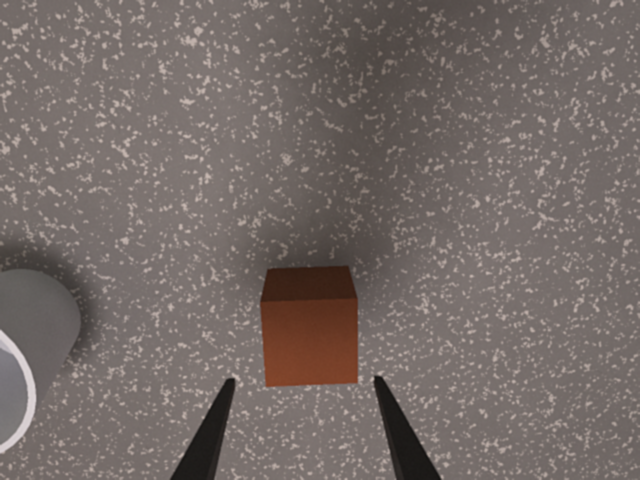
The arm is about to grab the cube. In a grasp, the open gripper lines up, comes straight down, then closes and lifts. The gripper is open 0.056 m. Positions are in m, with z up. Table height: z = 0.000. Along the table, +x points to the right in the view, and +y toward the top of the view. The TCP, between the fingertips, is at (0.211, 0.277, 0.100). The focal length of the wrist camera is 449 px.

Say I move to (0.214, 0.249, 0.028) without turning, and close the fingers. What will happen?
It's held firmly, and lifts cleanly.

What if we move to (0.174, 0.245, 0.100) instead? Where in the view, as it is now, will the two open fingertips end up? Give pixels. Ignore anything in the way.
(149, 450) and (282, 447)

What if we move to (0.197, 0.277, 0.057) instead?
(219, 331) and (332, 329)

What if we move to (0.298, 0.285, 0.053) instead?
(421, 309) and (530, 307)

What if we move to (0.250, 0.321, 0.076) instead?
(329, 256) and (458, 255)

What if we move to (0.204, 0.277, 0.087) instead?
(222, 364) and (352, 362)

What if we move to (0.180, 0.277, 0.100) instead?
(156, 383) and (296, 381)

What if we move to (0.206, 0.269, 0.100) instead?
(222, 399) and (359, 396)
